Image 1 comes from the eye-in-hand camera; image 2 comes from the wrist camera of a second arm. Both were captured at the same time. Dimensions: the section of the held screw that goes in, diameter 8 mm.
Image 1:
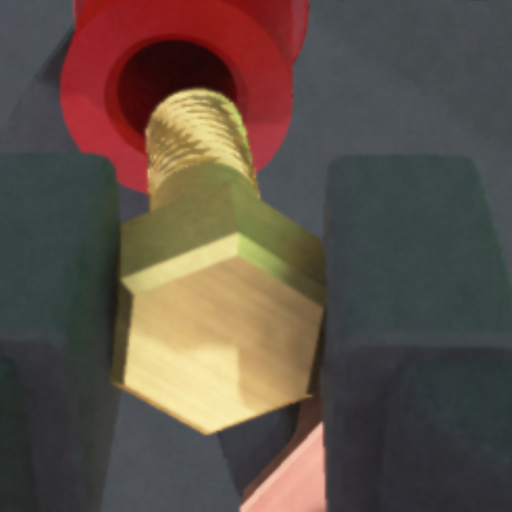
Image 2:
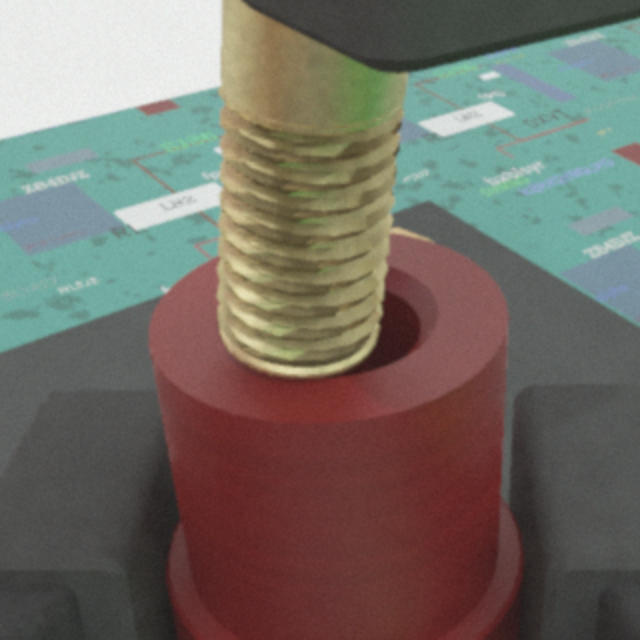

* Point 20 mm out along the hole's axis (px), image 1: [152, 247]
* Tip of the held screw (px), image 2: [298, 332]
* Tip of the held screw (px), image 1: [195, 132]
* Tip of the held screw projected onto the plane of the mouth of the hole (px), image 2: [299, 343]
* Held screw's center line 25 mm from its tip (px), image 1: [217, 309]
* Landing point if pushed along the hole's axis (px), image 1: [196, 128]
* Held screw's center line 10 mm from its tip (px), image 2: [309, 147]
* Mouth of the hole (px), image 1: [176, 100]
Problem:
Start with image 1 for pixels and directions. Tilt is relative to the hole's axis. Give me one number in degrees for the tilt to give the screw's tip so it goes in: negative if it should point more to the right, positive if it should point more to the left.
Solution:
-6°
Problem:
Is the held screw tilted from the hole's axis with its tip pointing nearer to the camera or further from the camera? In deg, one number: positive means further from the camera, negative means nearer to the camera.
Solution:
5
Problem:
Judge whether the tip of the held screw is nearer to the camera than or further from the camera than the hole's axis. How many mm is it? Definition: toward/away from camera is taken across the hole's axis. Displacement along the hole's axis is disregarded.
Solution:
Further, 2 mm
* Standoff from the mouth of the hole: 1 mm
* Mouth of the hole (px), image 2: [327, 314]
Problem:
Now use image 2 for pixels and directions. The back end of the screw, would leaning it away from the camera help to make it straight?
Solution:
Yes
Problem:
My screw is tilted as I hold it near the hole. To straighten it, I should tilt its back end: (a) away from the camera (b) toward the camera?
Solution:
a
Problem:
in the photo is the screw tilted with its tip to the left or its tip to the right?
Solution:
left
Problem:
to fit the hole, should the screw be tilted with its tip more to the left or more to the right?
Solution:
right
